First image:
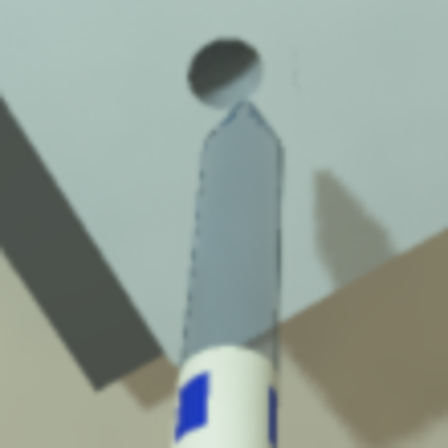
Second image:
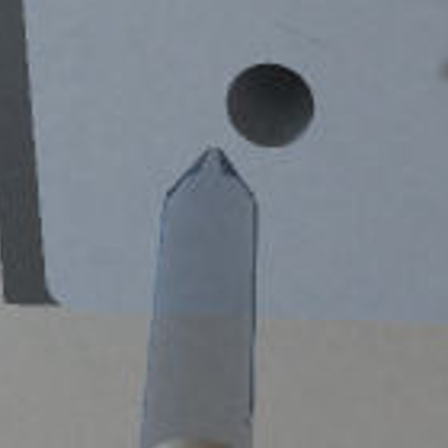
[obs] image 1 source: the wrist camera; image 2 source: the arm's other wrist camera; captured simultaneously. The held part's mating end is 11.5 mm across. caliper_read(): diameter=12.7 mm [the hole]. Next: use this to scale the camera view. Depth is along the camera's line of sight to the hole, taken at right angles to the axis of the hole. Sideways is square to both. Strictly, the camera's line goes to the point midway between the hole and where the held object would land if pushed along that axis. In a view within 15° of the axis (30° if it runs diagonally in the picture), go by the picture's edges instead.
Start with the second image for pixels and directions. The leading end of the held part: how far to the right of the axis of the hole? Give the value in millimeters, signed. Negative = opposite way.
-3.4
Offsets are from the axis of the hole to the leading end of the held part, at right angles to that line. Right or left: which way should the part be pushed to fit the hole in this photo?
It should be pushed to the right.
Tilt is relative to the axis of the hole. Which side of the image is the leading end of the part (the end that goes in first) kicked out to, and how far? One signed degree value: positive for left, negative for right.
15.7°
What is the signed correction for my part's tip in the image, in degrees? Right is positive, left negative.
15.7°
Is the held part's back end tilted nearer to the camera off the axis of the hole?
no
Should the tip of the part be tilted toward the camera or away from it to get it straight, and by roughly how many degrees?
Away from the camera, 10.3°
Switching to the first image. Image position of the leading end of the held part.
(245, 107)
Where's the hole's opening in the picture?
(226, 73)
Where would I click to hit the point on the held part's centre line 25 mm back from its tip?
(238, 225)
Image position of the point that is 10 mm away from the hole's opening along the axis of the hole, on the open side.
(234, 96)
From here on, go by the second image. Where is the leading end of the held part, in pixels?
(213, 156)
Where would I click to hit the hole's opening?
(270, 105)
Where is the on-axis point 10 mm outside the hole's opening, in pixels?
(257, 131)
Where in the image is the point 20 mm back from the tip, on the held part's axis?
(207, 264)
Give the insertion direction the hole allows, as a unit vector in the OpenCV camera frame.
[0.13, -0.24, 0.96]
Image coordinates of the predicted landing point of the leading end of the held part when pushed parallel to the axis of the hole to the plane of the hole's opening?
(247, 95)
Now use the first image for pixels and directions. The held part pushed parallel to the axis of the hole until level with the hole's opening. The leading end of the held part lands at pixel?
(225, 54)
